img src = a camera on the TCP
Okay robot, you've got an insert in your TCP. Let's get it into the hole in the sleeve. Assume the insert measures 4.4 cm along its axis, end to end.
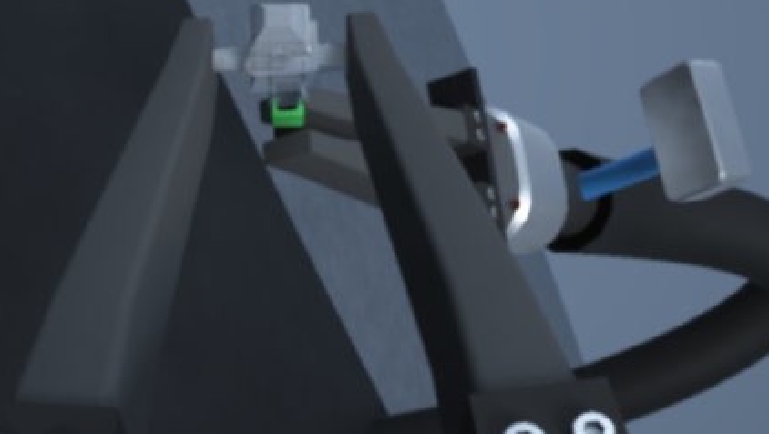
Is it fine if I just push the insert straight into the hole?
No. Swing the insert's tail end 3 deg right, pivoting on its tip. Move the insert 7 mm farther from the camera. Then push it straight in.
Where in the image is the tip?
(289, 102)
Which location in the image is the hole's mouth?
(287, 106)
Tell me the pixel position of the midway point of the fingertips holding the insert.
(280, 50)
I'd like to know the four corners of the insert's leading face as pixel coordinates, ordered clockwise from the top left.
(278, 99), (299, 98), (299, 106), (278, 106)
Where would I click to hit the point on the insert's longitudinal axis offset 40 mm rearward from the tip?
(278, 25)
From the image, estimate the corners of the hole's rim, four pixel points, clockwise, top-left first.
(277, 102), (297, 102), (297, 109), (277, 110)
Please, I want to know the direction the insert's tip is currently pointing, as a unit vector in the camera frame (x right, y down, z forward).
[0.06, 0.46, 0.89]
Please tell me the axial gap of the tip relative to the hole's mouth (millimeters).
19 mm
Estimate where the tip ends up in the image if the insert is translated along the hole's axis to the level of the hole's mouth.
(289, 129)
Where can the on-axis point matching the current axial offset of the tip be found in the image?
(286, 77)
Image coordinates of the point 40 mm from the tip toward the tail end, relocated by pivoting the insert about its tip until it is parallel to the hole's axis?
(288, 25)
